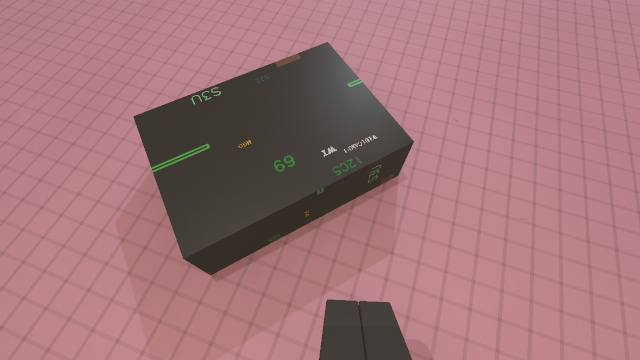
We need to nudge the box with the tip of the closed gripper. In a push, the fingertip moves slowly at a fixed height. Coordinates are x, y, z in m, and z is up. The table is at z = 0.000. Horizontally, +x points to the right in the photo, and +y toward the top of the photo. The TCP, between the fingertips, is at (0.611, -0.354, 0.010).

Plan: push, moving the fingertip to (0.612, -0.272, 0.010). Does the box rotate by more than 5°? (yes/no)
yes

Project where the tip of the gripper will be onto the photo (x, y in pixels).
(346, 113)

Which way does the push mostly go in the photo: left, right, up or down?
up

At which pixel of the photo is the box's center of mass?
(274, 147)

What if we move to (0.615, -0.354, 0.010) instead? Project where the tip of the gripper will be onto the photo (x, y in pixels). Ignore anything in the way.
(370, 334)
